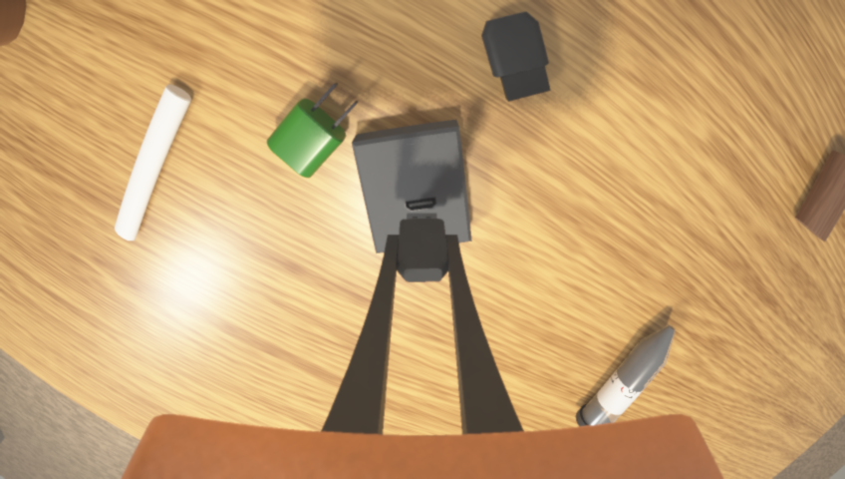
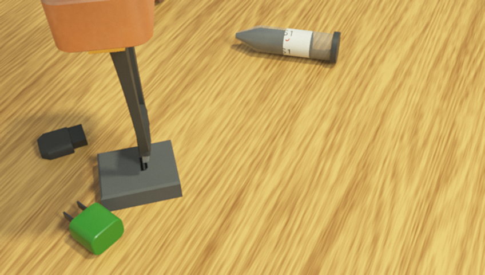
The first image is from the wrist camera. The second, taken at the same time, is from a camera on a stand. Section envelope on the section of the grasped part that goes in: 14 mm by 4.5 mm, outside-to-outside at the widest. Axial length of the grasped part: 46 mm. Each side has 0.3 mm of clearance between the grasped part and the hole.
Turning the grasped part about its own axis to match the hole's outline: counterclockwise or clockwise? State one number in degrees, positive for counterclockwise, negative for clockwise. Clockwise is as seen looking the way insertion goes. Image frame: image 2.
8
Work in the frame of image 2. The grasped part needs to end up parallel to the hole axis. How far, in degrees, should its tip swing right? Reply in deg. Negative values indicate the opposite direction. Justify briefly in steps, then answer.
Tip at [146, 156]
10 mm back along its center line: [145, 146]
If it were straight, that would be at [144, 147]
The difference has a component of 0.7 px right
At about 1.33 px/mm, that's 0.7 / 1.33 = 0.5 mm
Its rear end leans asin(0.5 / 10) = 3° that way, so its tip points left
So: 3
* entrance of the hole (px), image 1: [420, 204]
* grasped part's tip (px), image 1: [421, 217]
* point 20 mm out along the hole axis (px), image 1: [420, 222]
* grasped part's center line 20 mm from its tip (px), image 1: [422, 239]
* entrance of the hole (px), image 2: [143, 163]
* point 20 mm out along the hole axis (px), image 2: [139, 145]
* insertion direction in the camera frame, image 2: [0.03, 0.72, 0.69]
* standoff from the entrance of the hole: 7.2 mm
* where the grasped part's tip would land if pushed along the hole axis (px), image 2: [147, 162]
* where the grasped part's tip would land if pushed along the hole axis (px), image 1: [421, 210]
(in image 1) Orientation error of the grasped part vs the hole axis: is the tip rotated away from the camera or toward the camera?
toward
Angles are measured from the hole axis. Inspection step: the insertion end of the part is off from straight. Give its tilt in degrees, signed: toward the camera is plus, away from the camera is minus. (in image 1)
3°
